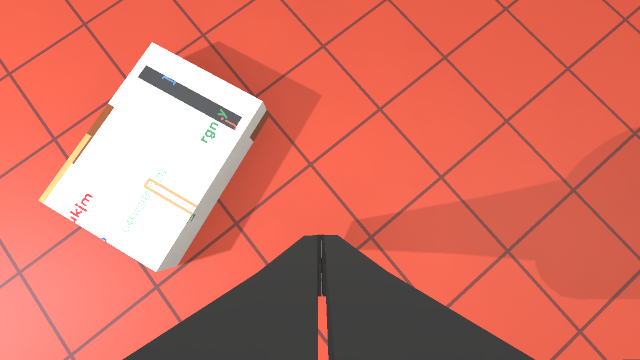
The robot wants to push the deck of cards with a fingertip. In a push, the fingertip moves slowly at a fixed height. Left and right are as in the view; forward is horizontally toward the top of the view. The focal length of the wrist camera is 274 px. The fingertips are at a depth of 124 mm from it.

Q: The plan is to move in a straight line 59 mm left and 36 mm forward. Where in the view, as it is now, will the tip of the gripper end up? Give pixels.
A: (195, 169)

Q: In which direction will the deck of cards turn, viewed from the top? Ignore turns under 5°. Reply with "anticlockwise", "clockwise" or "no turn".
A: no turn

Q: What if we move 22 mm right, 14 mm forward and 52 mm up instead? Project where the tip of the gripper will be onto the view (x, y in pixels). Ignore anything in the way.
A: (403, 210)

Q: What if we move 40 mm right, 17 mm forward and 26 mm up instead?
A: (431, 204)

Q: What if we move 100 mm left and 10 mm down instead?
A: (116, 245)
